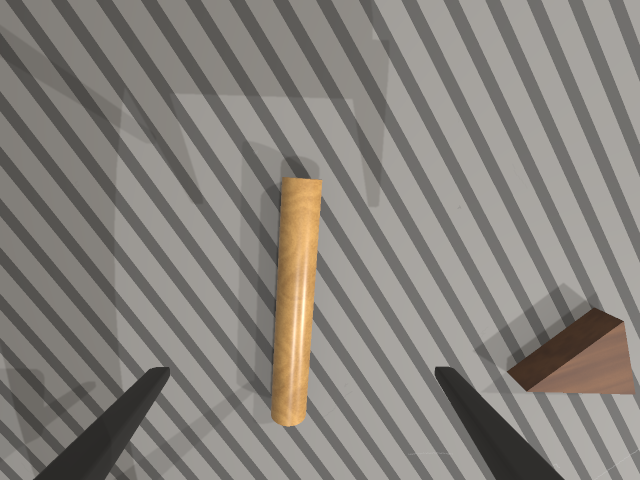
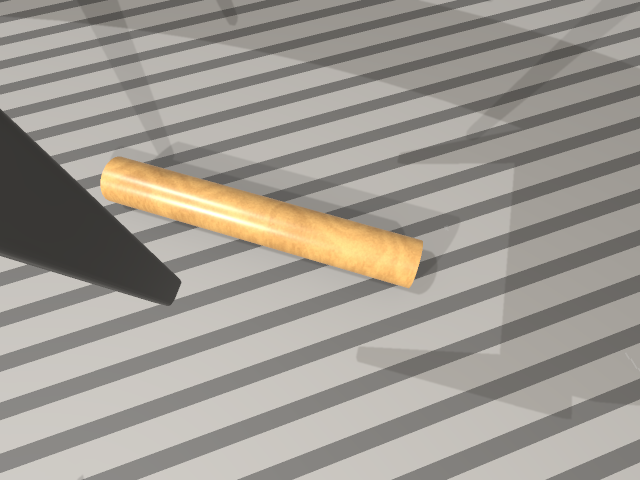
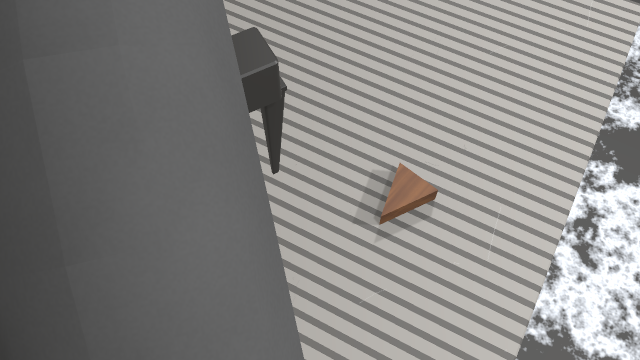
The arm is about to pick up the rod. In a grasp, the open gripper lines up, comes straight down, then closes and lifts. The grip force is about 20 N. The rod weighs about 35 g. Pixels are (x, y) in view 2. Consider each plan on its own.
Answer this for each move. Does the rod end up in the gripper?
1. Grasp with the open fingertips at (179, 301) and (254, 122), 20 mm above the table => No
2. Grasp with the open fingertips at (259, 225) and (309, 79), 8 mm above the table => No
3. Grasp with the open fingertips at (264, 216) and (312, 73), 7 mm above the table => No
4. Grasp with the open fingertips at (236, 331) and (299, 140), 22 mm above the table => No
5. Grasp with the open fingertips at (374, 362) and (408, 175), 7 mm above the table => Yes
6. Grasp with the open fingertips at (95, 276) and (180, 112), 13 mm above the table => Yes
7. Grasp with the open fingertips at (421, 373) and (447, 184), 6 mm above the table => No
